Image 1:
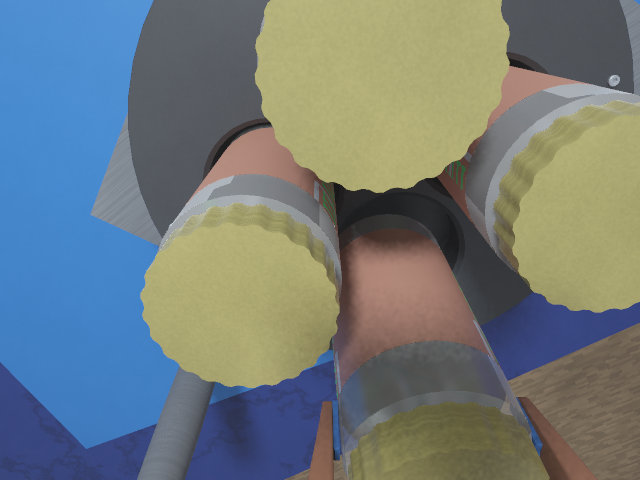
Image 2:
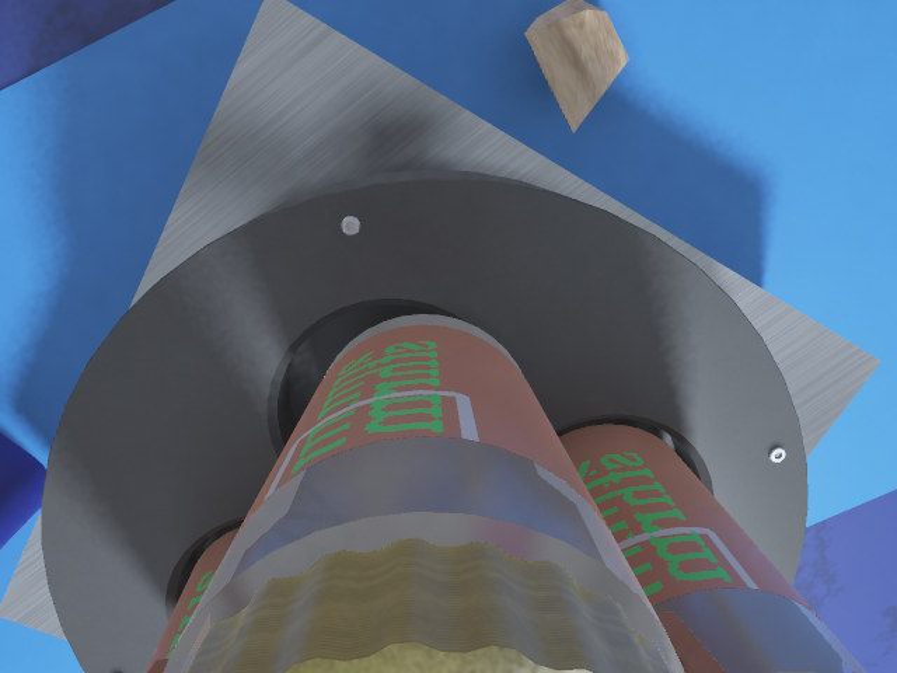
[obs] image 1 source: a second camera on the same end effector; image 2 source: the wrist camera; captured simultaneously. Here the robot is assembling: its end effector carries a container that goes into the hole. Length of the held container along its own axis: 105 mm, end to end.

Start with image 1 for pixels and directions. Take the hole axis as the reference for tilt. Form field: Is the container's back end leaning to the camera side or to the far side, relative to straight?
The back end leans 5° to the far side.

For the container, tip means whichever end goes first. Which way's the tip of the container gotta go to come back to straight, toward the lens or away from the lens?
Away

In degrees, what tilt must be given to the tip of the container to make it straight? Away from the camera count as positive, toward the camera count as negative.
+5°

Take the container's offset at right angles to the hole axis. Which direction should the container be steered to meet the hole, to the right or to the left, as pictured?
It should be steered to the right.

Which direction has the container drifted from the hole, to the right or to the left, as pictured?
It has drifted to the left.
